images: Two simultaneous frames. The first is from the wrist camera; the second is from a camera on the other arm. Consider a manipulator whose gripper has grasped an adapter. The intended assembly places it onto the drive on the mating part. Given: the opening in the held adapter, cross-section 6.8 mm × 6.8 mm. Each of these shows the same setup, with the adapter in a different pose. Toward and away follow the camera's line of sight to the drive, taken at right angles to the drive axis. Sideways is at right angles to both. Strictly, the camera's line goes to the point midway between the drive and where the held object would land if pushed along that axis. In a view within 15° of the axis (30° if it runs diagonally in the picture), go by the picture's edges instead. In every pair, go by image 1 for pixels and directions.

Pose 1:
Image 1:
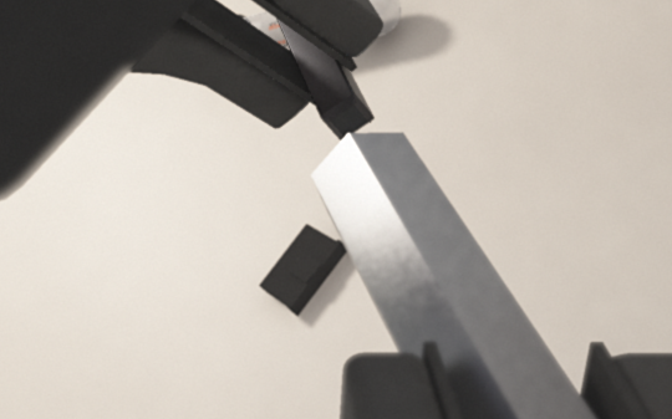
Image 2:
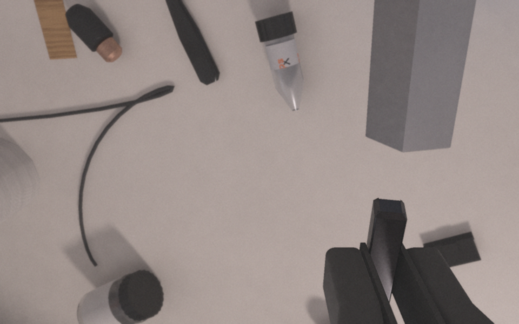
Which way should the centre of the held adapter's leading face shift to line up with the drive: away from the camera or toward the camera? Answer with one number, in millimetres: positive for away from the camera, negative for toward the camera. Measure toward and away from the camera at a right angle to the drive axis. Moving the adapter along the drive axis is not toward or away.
8

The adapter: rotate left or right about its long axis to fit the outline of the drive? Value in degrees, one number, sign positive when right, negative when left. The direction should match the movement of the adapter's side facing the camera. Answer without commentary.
-15

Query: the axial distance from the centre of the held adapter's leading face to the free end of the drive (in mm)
20 mm

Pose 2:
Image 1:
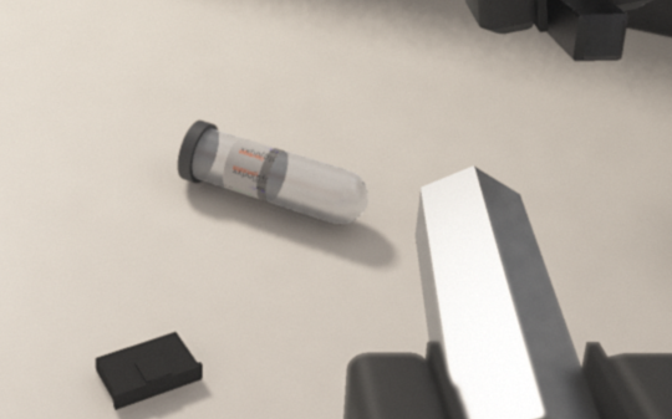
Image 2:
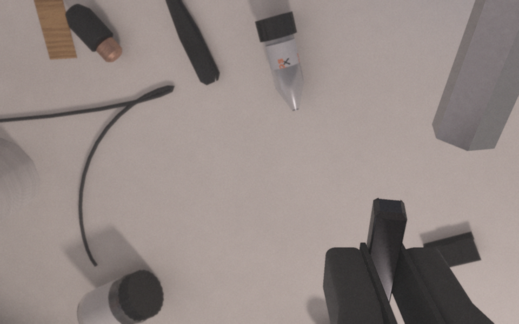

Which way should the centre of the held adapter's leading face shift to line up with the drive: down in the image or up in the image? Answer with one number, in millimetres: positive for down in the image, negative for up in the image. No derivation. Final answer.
-22

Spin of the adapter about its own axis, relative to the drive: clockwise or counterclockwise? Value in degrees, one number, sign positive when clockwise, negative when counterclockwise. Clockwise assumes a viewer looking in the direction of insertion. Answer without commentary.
2

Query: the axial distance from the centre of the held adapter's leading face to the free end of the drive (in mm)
6 mm
